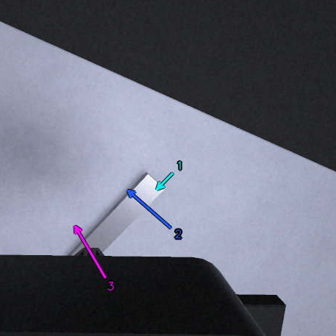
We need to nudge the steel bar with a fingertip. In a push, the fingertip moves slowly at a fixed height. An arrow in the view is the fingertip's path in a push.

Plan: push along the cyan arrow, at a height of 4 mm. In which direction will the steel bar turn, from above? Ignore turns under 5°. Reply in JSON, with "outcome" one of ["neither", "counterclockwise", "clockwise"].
{"outcome": "neither"}
